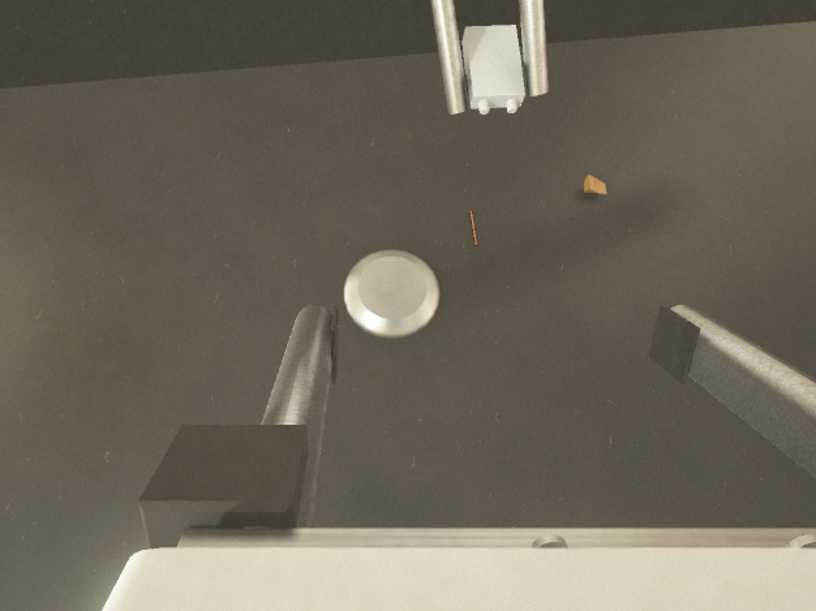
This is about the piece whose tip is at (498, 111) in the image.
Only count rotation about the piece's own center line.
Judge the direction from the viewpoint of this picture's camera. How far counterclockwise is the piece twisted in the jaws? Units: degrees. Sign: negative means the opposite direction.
-17.9

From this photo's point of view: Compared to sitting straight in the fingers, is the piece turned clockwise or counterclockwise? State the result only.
clockwise

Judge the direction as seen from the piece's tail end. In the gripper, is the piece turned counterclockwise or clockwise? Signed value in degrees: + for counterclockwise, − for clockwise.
17.9
